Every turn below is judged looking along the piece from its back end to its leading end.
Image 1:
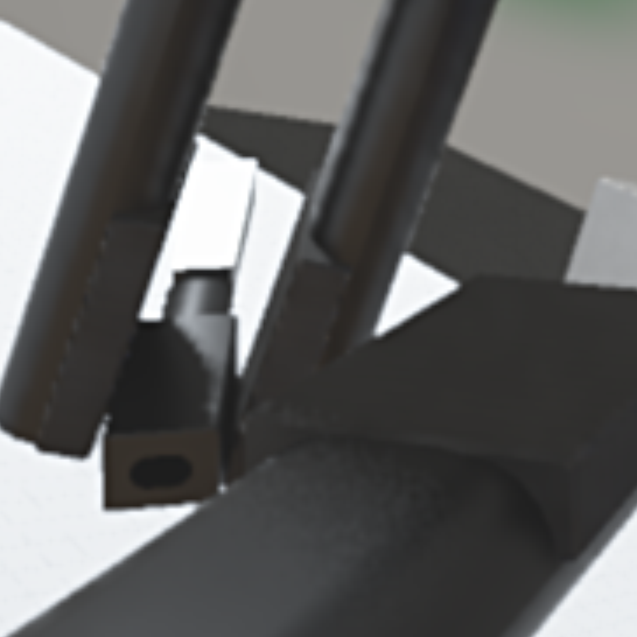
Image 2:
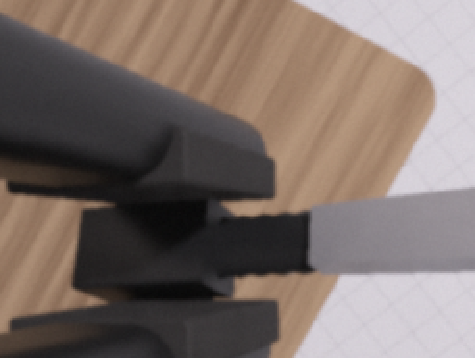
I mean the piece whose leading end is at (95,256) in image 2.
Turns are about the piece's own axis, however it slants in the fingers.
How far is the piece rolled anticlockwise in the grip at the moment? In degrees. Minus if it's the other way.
-17
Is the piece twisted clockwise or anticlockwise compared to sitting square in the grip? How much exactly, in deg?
17 degrees clockwise
